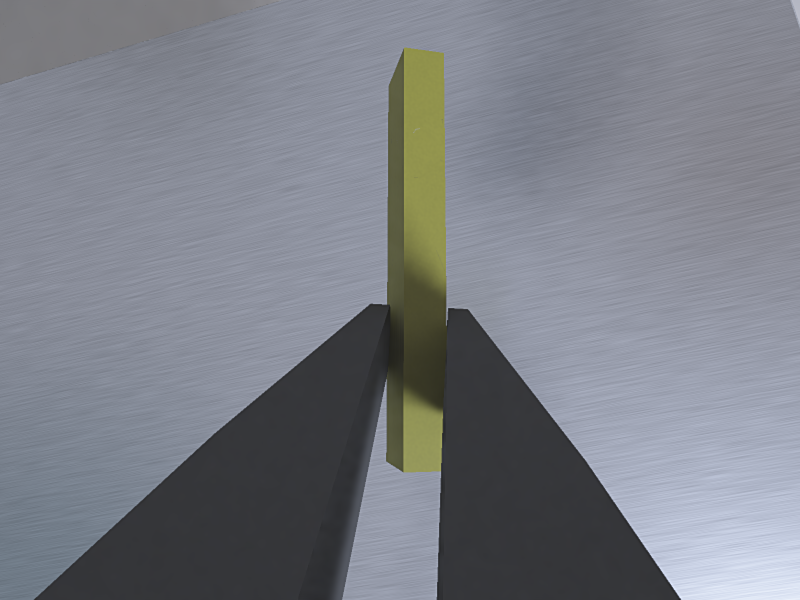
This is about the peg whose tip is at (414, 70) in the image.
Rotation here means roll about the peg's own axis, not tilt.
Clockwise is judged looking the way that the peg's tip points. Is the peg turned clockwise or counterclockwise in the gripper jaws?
Clockwise
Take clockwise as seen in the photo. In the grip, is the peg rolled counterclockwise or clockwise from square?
Clockwise
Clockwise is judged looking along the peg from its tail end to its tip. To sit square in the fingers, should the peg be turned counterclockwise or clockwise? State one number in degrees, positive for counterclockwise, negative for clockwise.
17
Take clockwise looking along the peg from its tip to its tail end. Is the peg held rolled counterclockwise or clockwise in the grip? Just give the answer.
Counterclockwise
